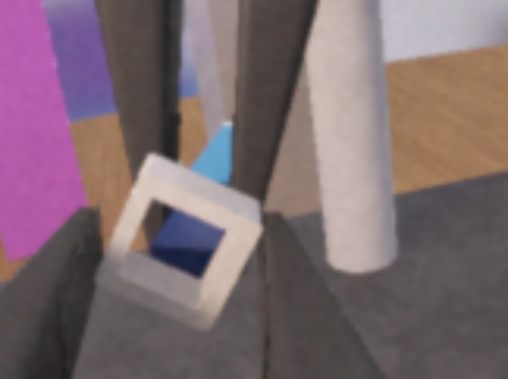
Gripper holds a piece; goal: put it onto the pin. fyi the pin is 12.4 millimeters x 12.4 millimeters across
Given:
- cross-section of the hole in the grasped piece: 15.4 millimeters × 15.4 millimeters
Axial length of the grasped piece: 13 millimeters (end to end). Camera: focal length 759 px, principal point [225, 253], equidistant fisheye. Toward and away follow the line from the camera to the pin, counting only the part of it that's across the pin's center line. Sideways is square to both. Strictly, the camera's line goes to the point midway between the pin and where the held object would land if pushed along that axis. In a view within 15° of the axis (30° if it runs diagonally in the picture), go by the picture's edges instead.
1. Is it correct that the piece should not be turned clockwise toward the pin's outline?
Yes
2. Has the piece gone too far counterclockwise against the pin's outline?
No
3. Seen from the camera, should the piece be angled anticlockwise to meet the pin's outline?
Yes
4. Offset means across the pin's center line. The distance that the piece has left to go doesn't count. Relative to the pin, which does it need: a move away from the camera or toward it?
away
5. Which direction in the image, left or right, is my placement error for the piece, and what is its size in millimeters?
Left, 4.5 mm
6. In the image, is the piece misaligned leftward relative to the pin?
Yes
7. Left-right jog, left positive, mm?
-4.5 mm
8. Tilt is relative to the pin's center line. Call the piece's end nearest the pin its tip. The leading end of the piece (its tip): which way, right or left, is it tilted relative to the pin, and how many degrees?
Left, 7°
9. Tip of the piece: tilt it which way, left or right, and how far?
7° to the right
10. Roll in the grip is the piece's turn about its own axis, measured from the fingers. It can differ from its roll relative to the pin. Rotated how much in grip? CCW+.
-24°
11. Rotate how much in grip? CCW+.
+24°
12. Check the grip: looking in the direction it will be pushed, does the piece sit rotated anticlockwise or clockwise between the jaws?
It sits rotated clockwise between the jaws.
